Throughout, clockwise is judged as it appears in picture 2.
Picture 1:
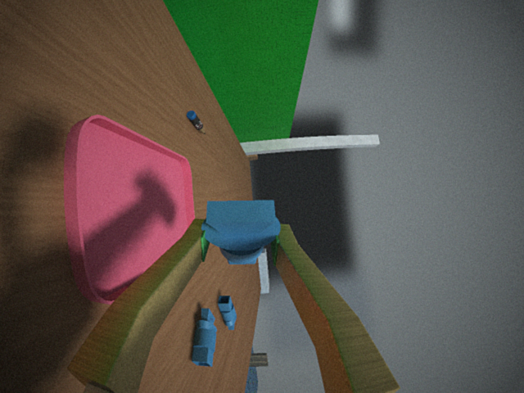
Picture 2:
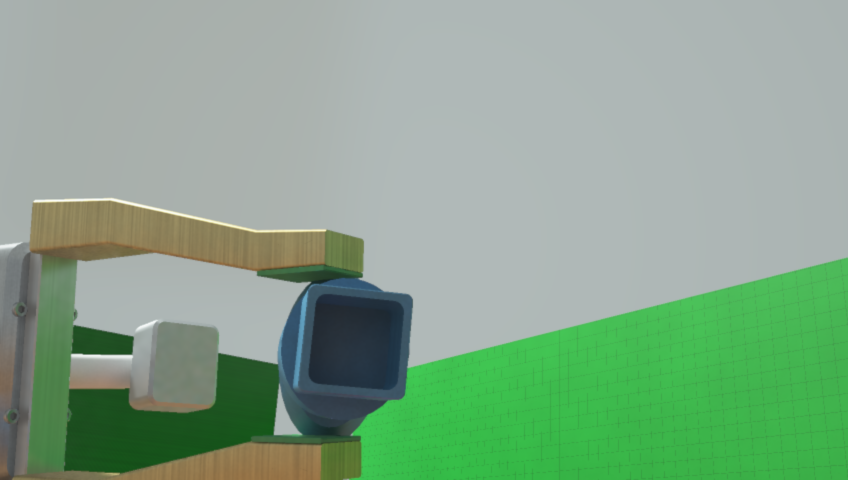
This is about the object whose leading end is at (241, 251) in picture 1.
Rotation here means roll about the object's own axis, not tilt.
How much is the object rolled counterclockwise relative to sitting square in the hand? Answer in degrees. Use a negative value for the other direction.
-5
